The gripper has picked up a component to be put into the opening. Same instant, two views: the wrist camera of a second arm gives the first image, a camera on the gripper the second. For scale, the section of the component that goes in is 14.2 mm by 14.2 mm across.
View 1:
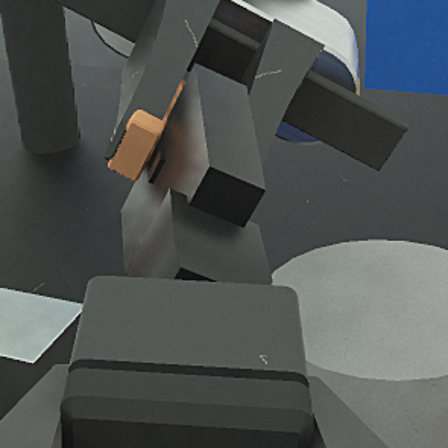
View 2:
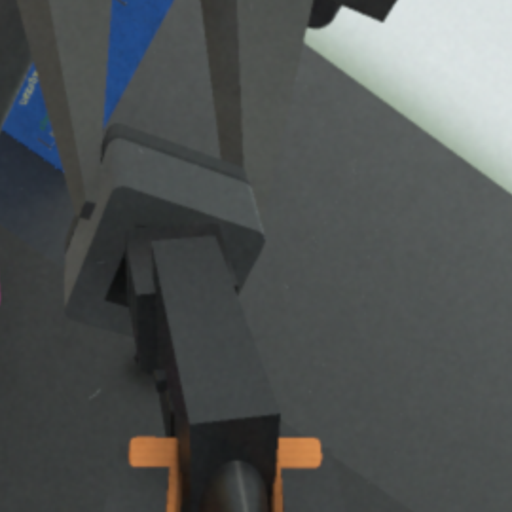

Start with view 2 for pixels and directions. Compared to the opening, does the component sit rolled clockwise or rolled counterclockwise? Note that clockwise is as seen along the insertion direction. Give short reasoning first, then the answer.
Across its leading end, its midline runs from (133, 259) to (205, 253)
Matched to the opening, that would run from (135, 247) to (202, 265)
So it's rolled about 23° counterclockwise
Answer: Counterclockwise
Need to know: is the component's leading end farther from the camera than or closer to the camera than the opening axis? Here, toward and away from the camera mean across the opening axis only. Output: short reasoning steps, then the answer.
View 2: leading end at (169, 256), opening at (163, 276)
View 1: leading end at (201, 317), opening at (187, 364)
Let g be the gap along the axis, d the offset away from view 2's camera, and s the offset to the right in view 2
s ≈ 1.4 mm
In view 2 it looks -3.0 mm out along the axis: 0.54 g + 0.84 d - 0.01 s = -3.0
In view 1 it looks 6.1 mm out along the axis: 0.62 g - 0.69 d + 0.37 s = 6.1
Solving: g = 2.9 mm, d = -5.4 mm
Answer: Closer
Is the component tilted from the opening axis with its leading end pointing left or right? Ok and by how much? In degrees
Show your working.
Leading end at (169, 256)
50 mm back along its center line: (228, 493)
If it were straight, that would be at (200, 479)
The difference has a component of 25.6 px right
At about 8.43 px/mm, that's 25.6 / 8.43 = 3.0 mm
Its rear end leans asin(3.0 / 50) = 3° that way, so its leading end points left
Answer: Left, 3°
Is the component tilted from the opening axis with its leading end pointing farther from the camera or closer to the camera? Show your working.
Leading end at (169, 256)
50 mm back along its center line: (228, 493)
If it were straight, that would be at (200, 479)
The difference has a component of 19.0 px farther from the camera
At about 5.99 px/mm, that's 19.0 / 5.99 = 3.2 mm
Its rear end leans asin(3.2 / 50) = 4° that way, so its leading end points closer to the camera
Answer: Closer
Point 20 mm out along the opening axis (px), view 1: (192, 280)
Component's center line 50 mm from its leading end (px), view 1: (182, 157)
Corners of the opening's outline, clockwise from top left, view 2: (136, 223), (224, 252), (189, 325), (103, 300)
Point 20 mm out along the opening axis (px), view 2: (173, 350)
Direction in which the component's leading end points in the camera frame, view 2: [-0.20, -0.67, 0.72]
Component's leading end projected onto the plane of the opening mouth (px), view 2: (168, 246)
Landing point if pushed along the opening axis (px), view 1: (200, 331)
